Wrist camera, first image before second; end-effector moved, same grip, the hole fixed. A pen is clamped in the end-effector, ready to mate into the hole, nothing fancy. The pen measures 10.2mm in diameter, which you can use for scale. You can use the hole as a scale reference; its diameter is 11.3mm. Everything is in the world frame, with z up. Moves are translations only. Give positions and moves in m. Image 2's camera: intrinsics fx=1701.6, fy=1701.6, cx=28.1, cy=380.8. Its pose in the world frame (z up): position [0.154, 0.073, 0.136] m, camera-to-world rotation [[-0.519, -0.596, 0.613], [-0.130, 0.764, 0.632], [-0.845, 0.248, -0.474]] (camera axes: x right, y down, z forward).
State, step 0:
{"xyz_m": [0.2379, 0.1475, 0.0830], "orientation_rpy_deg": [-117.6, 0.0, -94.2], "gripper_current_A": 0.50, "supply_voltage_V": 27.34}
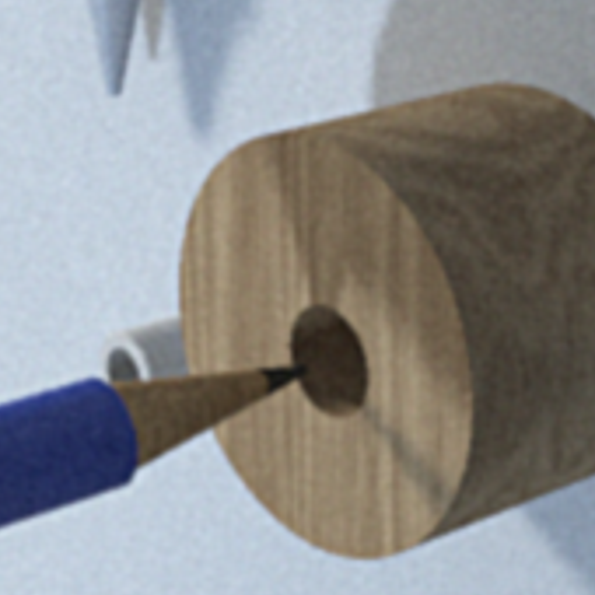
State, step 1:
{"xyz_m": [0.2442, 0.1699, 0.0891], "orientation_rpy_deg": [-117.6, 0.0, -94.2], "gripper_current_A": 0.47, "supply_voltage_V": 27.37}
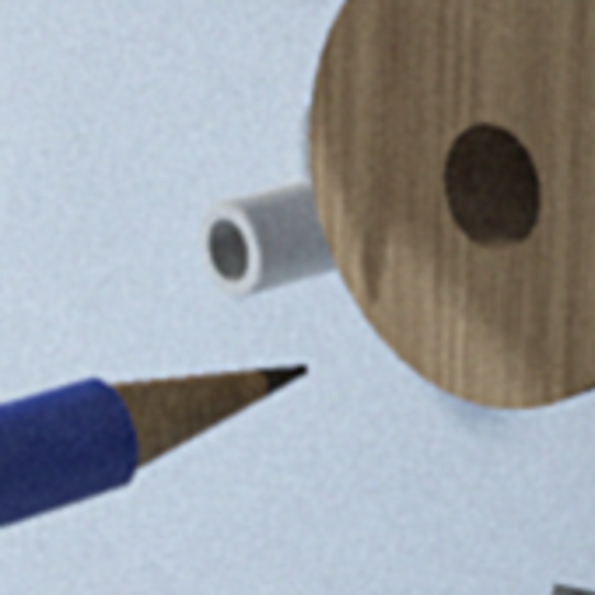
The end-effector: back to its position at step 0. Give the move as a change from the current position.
[-0.0063, -0.0224, -0.0061]
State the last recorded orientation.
[-117.6, 0.0, -94.2]
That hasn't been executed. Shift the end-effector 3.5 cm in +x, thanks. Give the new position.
[0.2792, 0.1699, 0.0891]
